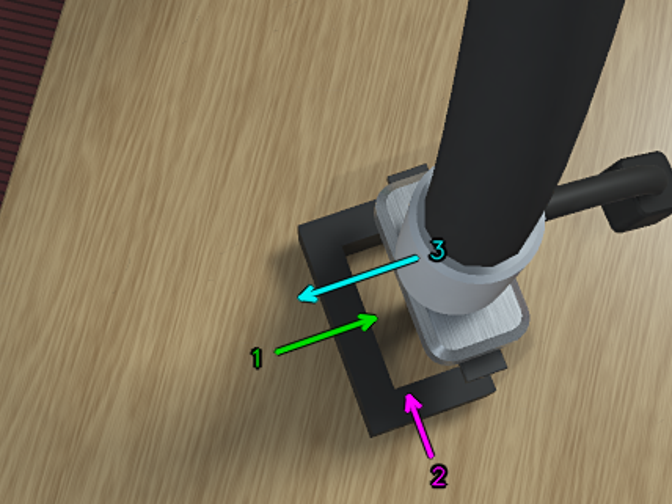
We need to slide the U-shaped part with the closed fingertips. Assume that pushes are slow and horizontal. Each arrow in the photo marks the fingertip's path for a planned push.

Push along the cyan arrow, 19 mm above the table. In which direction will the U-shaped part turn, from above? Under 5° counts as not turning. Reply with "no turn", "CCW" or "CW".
CCW
